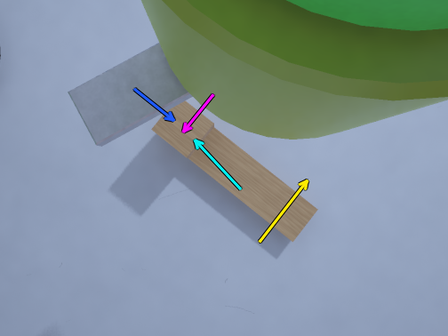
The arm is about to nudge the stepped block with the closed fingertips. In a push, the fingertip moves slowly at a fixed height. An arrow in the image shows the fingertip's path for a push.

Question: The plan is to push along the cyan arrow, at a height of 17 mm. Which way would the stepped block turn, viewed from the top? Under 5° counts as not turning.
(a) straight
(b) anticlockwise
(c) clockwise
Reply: a
